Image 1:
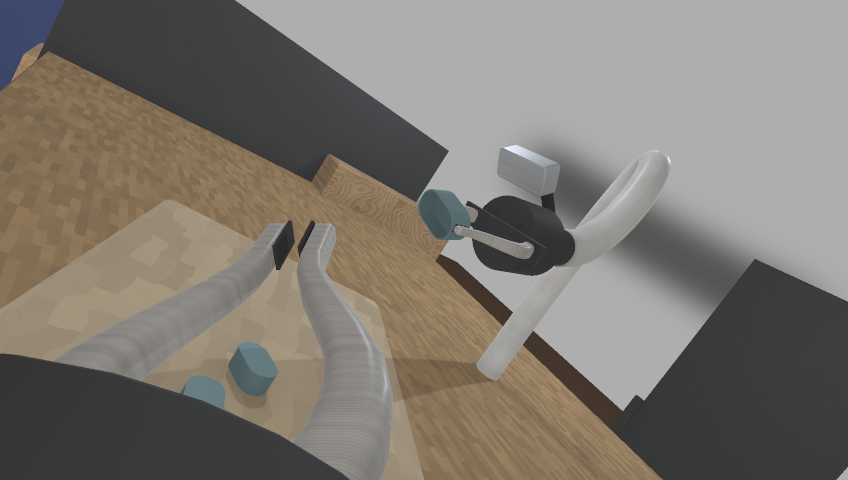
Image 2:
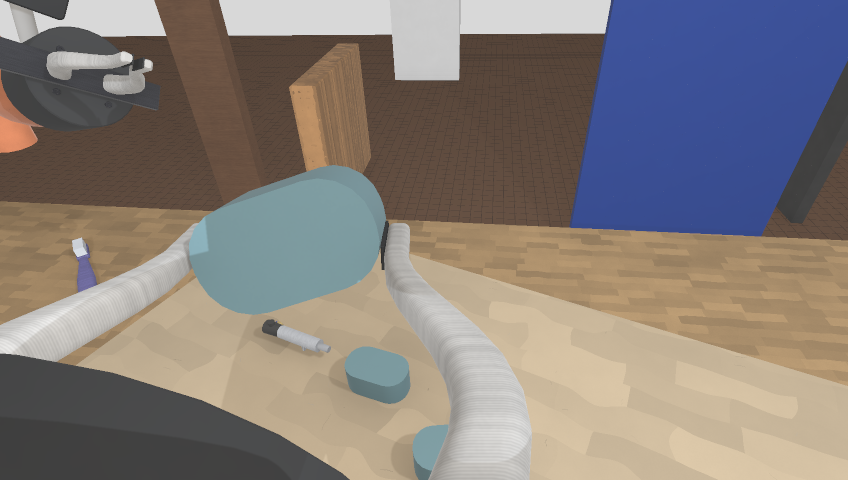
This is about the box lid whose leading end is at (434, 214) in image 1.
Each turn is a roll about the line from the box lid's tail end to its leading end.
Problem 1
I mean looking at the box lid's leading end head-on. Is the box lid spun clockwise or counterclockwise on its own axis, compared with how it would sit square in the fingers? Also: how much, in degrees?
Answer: Clockwise, 18 degrees

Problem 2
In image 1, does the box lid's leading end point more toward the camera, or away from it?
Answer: Toward

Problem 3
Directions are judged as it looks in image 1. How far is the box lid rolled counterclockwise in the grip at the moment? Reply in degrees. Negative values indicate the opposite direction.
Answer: -18

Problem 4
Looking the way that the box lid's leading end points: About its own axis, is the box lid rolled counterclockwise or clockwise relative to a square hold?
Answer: Counterclockwise
